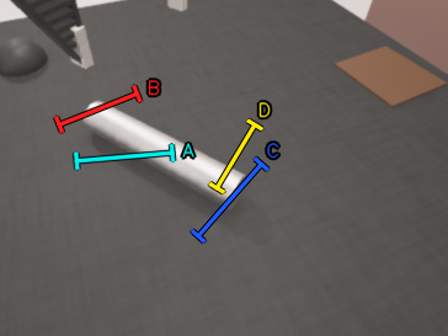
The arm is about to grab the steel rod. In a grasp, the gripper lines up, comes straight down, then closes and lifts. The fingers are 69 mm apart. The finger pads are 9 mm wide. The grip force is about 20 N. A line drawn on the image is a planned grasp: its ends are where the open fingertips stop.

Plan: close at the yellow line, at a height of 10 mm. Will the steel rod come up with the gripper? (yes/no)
no
